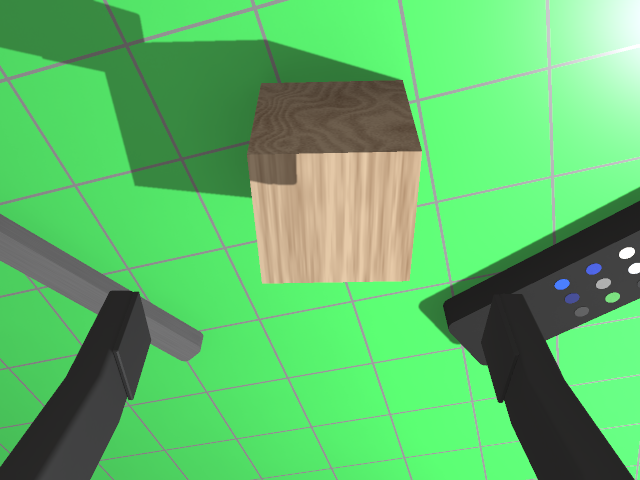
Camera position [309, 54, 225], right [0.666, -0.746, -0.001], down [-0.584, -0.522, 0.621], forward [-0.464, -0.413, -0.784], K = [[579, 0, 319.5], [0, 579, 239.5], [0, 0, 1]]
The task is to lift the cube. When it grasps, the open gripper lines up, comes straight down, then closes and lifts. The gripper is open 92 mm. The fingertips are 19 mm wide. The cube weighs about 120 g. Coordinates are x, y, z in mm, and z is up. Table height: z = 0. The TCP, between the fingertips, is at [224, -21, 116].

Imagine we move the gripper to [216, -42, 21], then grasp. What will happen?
It's held firmly, and lifts cleanly.
